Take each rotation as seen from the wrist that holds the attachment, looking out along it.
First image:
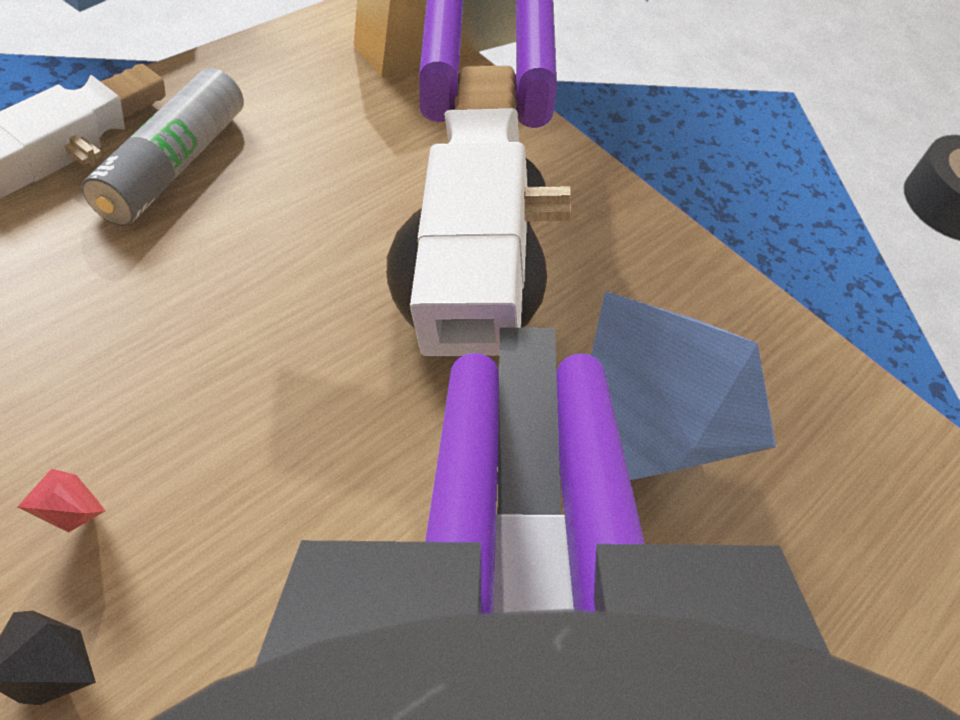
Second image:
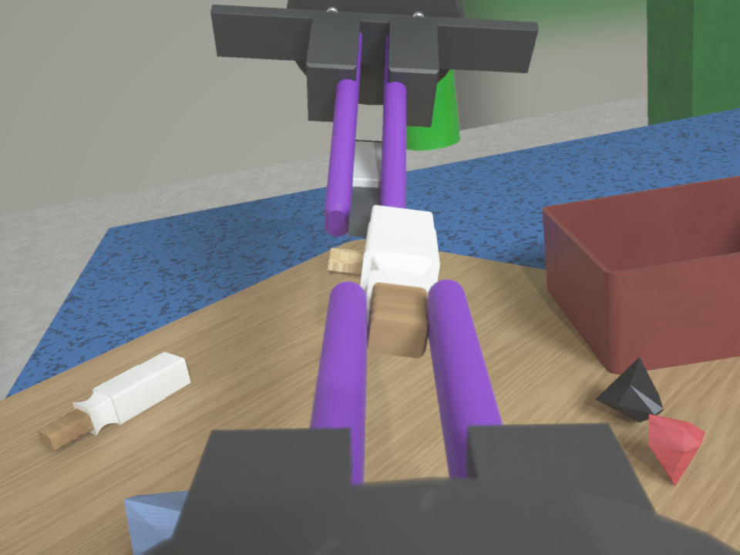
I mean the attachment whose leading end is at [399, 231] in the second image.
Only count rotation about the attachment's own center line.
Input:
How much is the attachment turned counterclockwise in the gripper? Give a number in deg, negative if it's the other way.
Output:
-8
